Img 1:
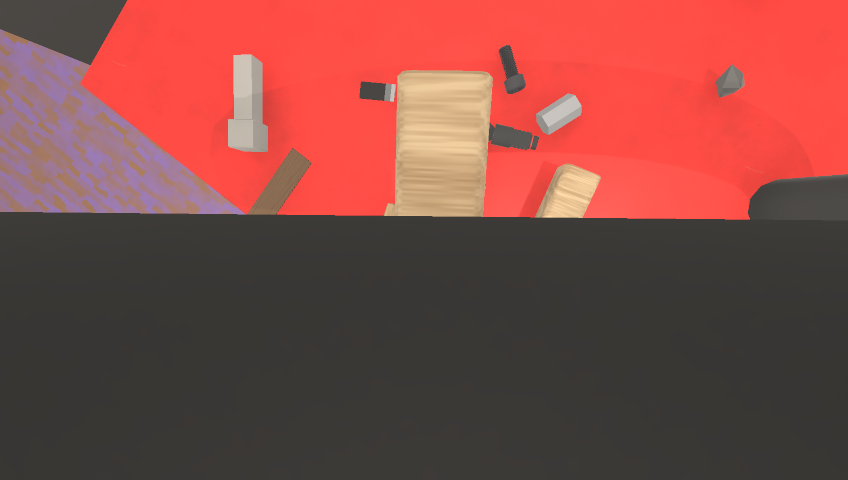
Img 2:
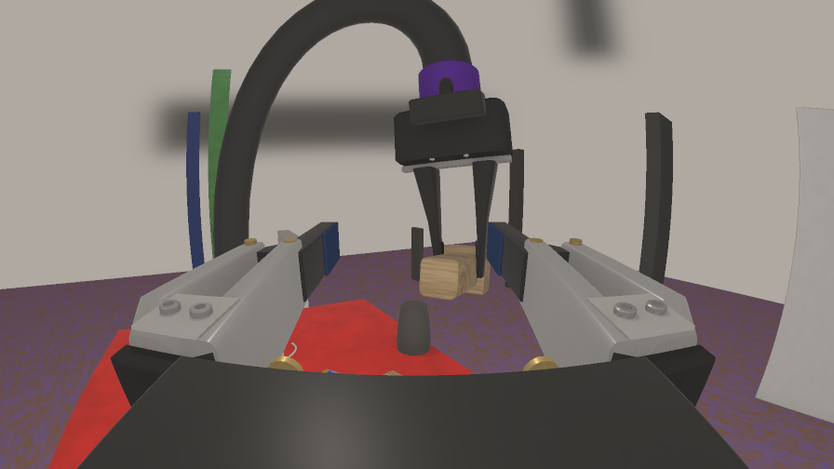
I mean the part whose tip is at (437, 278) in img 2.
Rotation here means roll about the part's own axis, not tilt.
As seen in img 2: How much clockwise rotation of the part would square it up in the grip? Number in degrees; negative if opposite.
-6

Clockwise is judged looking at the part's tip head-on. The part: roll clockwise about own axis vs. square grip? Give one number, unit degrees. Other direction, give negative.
6

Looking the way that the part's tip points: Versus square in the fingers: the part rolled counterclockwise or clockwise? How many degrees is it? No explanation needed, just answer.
counterclockwise, 6°

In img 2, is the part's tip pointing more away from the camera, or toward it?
toward
